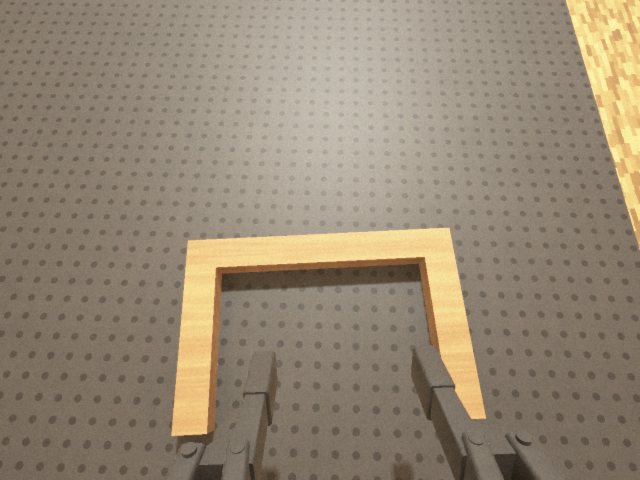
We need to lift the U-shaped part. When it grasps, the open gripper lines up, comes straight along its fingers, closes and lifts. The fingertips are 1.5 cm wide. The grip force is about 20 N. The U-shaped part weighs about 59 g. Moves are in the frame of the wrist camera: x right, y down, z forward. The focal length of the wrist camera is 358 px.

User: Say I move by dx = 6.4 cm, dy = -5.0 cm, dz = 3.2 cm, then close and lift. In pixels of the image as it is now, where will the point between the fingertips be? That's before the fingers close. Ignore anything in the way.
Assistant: [459, 252]

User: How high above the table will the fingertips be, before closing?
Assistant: 4.6 cm

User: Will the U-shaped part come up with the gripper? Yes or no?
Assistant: No

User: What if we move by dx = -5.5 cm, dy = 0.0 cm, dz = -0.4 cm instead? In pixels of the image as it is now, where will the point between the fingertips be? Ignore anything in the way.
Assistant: [219, 367]

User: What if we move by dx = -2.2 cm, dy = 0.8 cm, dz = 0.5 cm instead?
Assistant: [295, 376]

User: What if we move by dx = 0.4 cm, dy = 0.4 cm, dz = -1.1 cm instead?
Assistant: [356, 384]

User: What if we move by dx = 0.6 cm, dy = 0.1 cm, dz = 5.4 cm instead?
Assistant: [347, 334]

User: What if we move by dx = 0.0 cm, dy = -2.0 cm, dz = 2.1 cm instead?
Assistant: [341, 310]

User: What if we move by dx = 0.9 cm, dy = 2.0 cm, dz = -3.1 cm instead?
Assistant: [375, 448]

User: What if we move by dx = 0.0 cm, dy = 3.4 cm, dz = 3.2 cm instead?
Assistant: [340, 407]

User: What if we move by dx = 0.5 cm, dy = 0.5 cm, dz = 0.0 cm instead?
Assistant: [356, 376]
